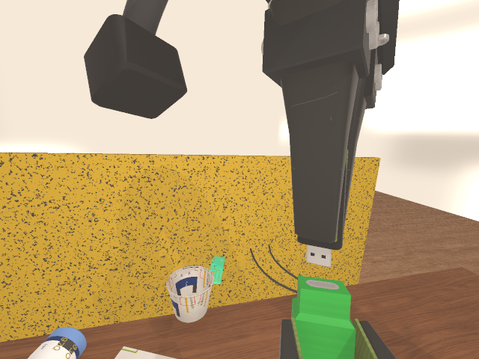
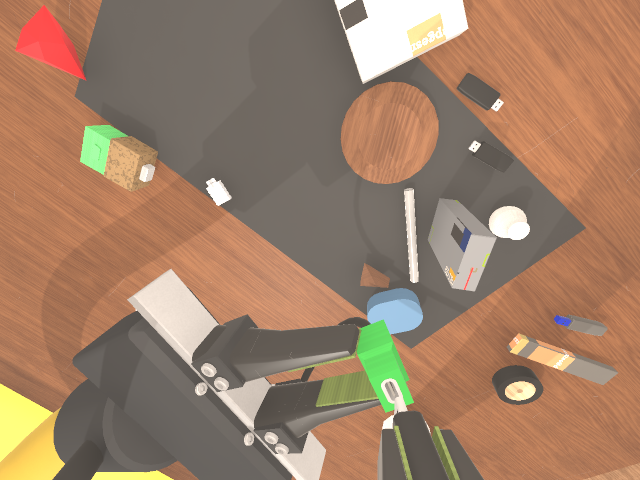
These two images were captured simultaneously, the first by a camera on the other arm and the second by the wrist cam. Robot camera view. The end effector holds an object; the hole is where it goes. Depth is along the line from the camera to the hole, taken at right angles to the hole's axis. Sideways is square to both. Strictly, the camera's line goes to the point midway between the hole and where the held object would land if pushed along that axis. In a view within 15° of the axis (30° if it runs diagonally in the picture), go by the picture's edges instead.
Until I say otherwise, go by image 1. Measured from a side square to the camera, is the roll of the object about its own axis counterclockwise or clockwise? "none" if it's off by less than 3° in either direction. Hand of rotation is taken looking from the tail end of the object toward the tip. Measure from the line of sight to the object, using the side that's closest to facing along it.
Clockwise
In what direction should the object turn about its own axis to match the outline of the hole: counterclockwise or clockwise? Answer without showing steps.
Counterclockwise
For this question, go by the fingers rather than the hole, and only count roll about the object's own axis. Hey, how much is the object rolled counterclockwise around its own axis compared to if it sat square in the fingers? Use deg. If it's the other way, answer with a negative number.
+5
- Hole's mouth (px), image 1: [322, 284]
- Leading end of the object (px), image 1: [318, 263]
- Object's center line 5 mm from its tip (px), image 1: [318, 249]
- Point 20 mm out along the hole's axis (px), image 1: [325, 227]
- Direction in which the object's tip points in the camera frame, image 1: [-0.04, 1.00, 0.02]
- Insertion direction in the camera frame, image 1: [-0.05, 1.00, 0.02]
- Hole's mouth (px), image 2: [392, 391]
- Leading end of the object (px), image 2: [398, 406]
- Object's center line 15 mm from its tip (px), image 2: [417, 462]
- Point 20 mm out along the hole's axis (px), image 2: [414, 458]
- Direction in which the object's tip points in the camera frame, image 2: [-0.04, -0.34, 0.94]
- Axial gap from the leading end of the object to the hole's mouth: 6.9 mm
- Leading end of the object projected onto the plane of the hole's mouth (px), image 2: [391, 387]
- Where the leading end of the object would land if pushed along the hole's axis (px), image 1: [317, 283]
